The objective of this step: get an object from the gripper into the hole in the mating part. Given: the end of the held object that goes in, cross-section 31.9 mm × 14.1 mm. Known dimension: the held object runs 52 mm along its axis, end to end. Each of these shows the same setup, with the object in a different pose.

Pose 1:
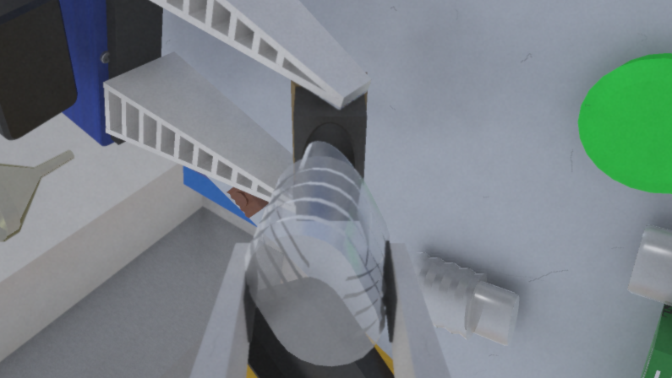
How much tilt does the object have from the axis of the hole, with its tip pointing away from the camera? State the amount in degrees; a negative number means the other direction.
11
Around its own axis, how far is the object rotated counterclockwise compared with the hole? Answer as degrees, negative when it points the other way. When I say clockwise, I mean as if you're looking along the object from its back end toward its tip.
27
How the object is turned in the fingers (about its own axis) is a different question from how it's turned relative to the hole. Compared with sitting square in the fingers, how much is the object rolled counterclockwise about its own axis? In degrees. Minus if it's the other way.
27
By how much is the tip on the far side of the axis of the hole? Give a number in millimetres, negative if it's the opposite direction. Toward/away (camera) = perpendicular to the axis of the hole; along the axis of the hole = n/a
-4.5
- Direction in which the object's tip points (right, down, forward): [0.13, -0.40, 0.91]
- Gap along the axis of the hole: 14.2 mm

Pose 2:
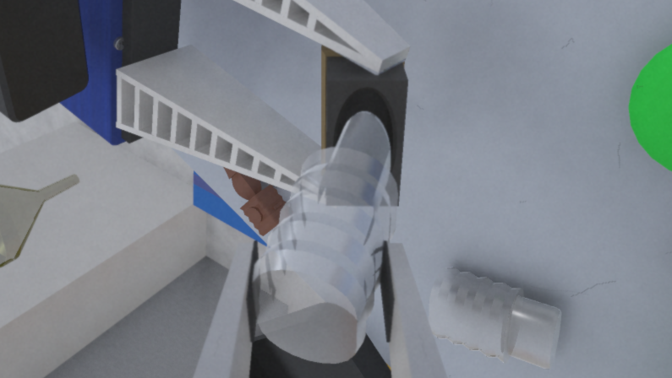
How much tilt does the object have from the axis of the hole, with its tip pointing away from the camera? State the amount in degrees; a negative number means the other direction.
-12
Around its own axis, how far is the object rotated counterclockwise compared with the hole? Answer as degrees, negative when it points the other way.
0
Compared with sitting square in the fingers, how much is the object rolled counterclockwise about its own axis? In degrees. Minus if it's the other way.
2
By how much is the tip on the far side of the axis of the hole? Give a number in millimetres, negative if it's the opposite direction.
-0.1
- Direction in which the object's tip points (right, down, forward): [0.30, -0.66, 0.69]
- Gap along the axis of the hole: 5.3 mm

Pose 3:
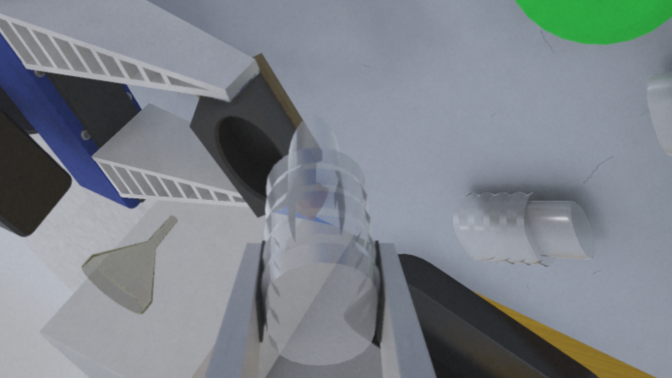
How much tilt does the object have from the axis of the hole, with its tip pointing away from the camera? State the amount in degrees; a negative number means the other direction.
-2
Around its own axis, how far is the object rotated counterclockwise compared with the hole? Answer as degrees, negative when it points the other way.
-27
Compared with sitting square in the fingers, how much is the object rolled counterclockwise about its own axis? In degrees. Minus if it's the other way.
0
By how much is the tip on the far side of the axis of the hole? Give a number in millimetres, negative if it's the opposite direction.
-12.0
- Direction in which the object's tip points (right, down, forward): [-0.04, -0.61, 0.79]
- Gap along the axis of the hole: 14.2 mm

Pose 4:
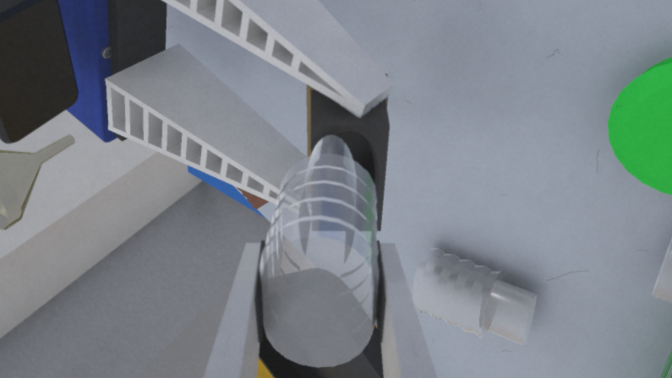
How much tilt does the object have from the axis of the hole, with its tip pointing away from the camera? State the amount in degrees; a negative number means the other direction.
12
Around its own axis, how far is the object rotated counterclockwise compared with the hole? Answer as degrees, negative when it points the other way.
0
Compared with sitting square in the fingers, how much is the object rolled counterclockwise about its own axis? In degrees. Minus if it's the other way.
0
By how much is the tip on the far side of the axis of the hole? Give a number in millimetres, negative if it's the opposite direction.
-2.1
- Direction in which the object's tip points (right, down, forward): [0.07, -0.43, 0.90]
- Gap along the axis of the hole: 3.5 mm

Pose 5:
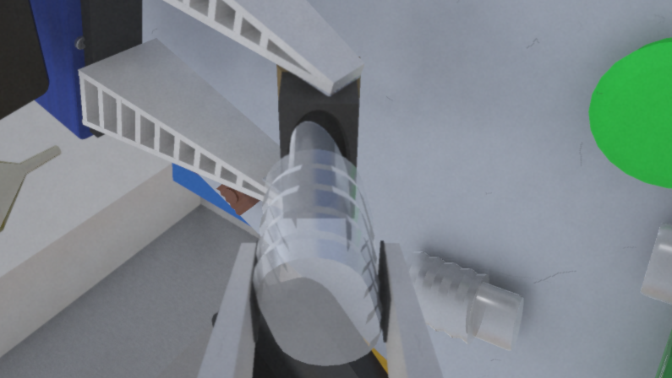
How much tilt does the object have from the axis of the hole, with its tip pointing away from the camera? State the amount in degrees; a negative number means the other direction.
0
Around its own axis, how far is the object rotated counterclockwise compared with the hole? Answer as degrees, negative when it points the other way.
15
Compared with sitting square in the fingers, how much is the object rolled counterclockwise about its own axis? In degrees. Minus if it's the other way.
15
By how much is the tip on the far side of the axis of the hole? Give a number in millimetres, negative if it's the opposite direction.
-0.5
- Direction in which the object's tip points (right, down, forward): [0.00, -0.57, 0.82]
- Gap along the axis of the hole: 1.8 mm

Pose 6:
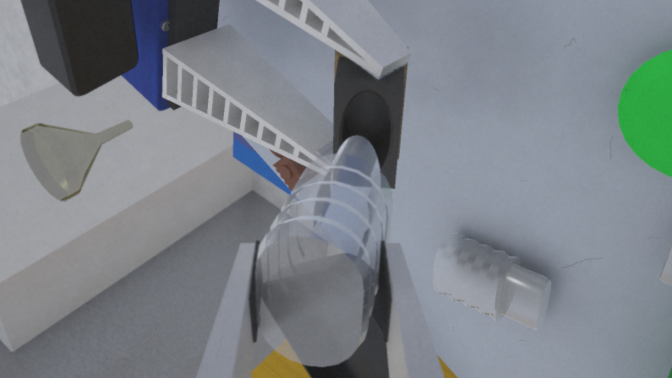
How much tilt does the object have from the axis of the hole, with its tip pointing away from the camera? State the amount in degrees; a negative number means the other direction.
9
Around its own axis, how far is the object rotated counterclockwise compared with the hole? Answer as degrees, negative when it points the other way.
0
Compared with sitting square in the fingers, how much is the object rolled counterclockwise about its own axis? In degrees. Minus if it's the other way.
-2
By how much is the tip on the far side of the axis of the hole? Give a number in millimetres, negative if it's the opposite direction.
-3.2
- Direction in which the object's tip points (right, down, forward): [0.24, -0.43, 0.87]
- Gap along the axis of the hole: 29.0 mm

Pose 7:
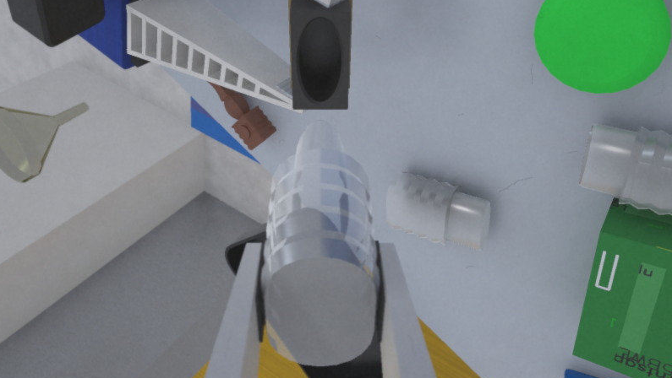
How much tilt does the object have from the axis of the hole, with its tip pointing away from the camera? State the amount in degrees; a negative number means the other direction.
0
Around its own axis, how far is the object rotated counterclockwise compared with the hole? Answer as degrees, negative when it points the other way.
0
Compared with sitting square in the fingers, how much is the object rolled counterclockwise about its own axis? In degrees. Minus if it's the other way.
0
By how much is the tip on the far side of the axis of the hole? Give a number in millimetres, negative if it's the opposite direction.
0.0
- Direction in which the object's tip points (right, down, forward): [0.00, -0.57, 0.82]
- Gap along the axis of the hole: 65.3 mm

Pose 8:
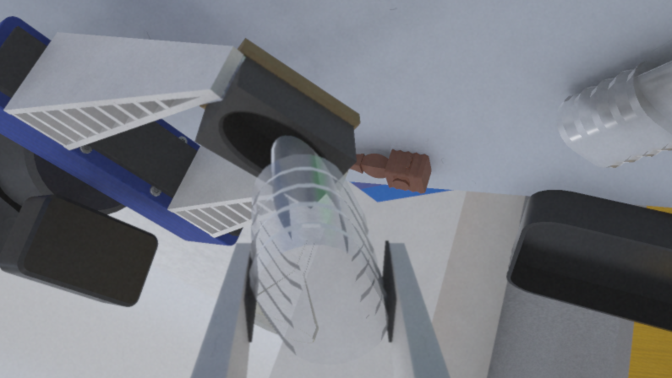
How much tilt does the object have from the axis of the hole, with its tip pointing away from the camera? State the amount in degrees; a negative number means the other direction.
7
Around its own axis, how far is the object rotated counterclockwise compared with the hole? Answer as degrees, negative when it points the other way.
-28
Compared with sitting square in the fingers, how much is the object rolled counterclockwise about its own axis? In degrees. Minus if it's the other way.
25
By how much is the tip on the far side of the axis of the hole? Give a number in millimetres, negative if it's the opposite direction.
7.8
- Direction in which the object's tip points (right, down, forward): [-0.09, -0.47, 0.88]
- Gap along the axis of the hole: 1.5 mm
